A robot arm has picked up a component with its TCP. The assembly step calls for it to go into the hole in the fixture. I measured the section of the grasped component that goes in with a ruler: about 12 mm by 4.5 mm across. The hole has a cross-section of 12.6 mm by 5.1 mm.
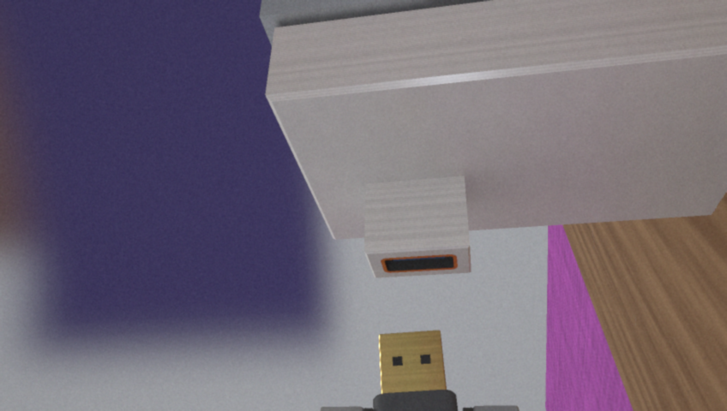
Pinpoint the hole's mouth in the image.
(419,263)

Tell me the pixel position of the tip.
(409,335)

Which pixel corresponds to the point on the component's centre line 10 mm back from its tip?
(413,386)

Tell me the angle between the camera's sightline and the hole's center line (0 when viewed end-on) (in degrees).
65

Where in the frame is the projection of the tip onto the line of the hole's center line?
(420,311)

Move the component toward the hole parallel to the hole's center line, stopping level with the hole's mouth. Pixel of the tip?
(408,291)

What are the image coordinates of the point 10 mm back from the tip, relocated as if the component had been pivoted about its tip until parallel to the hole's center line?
(411,387)

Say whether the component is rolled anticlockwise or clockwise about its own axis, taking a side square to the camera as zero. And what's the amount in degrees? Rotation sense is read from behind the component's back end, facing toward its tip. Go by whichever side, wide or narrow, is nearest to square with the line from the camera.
1° anticlockwise

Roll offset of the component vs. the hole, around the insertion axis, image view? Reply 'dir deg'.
cw 3

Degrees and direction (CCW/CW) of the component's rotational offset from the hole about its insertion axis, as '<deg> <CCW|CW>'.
3 CW

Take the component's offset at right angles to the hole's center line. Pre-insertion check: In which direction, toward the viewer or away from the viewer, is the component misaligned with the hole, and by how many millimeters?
Away from the viewer, 13 mm

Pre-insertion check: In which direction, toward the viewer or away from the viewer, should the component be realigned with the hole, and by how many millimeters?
Toward the viewer, 13 mm

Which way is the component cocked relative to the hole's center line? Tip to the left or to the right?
left

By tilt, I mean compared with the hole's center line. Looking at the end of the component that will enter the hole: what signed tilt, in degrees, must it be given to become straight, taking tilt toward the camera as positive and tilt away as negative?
3°

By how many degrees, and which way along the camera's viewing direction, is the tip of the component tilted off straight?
3° away from the camera

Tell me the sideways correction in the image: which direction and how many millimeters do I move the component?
Right, 2 mm

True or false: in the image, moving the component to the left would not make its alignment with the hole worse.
False
